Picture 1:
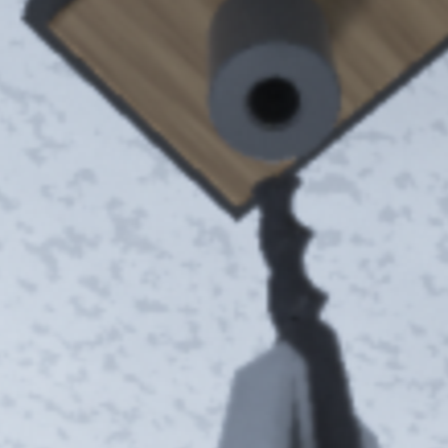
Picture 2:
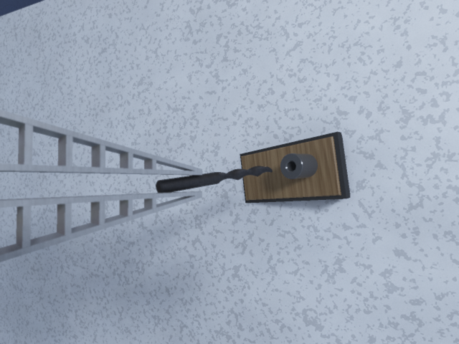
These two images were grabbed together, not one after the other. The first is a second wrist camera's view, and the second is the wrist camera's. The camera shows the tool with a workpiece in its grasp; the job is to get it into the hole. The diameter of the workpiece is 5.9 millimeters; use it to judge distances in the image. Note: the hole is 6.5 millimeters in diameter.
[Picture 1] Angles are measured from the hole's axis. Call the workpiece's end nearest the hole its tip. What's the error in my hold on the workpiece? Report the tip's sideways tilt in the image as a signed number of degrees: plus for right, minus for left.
-2°

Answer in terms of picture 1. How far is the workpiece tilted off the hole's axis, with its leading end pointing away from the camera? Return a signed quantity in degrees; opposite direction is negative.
6

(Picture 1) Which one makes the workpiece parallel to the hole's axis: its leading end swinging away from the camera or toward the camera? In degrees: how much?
toward, 6°

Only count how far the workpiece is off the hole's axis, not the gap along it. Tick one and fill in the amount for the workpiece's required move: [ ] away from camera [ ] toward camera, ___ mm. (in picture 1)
Away from camera, 1.1 mm

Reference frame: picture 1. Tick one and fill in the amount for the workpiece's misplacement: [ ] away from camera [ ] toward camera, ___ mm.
Toward camera, 1.1 mm
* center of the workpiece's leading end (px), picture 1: (277, 185)
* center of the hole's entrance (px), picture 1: (274, 103)
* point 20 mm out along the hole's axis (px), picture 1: (282, 176)
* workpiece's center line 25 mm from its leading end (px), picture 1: (294, 281)
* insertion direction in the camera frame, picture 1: [0.00, -0.54, 0.84]
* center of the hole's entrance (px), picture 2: (290, 166)
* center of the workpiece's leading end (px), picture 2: (268, 169)
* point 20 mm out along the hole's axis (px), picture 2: (272, 167)
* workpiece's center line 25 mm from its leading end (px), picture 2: (237, 174)
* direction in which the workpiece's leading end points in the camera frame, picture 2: [0.76, -0.11, 0.64]
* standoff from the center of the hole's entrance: 24.0 mm
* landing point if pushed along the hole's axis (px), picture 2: (291, 168)
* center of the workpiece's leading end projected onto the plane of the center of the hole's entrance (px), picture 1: (268, 96)
